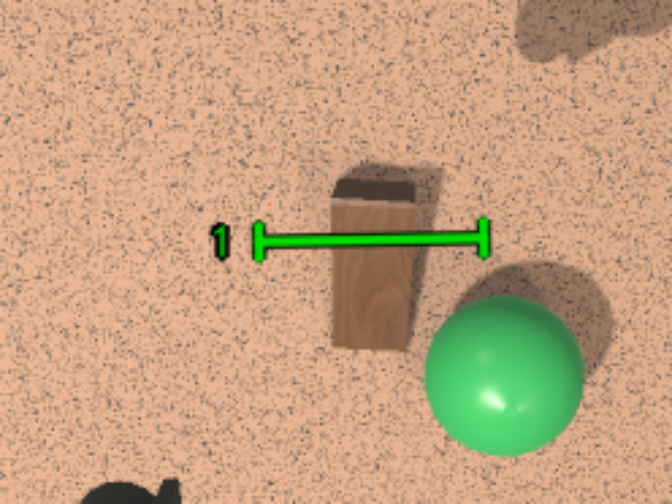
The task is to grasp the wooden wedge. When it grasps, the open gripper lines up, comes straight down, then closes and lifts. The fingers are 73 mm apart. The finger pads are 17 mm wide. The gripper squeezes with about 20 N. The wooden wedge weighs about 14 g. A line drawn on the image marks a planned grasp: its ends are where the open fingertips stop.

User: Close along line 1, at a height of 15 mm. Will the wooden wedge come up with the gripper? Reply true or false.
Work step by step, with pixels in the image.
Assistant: Open fingertips: (258, 241) and (483, 237)
Way in: clear.
The fingers overlap it by 9 mm from their tips.
Width at the pads: 26 mm
Once gripped, the pads press on it head-on.
Weight: about 14 g
Center of mass: (373, 252), 7 mm horizontally from the middle of where it's gripped
The pads can hold that.
Answer: true
